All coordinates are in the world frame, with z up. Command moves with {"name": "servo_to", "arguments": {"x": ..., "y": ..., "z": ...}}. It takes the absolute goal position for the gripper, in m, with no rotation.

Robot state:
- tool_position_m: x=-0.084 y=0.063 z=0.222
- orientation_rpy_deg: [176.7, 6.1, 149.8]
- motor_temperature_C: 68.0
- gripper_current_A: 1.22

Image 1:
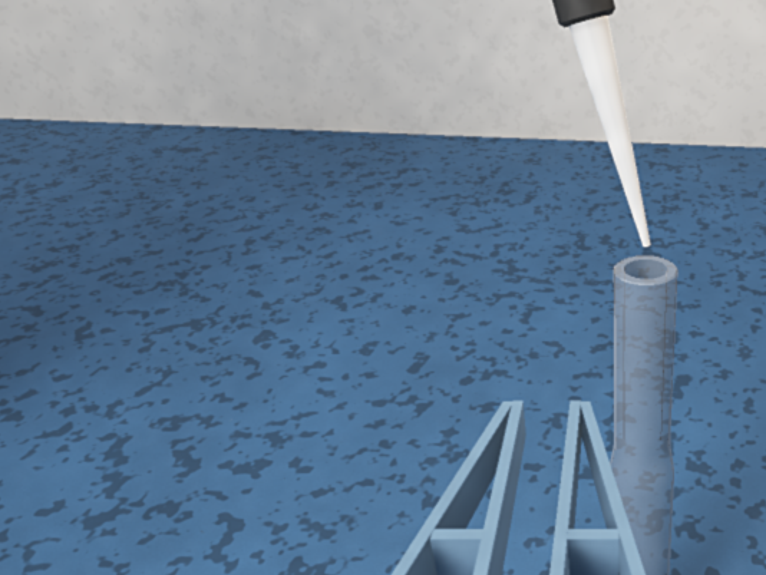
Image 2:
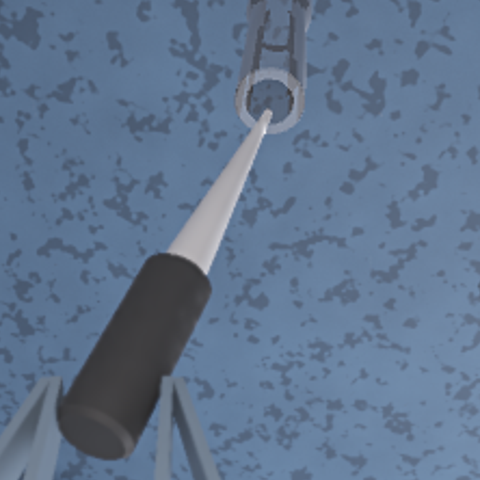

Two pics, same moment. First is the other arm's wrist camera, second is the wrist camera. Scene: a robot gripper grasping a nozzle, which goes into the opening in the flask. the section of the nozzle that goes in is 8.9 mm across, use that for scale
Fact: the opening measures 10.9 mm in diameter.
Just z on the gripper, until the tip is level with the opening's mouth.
{"name": "servo_to", "arguments": {"x": -0.084, "y": 0.063, "z": 0.216}}
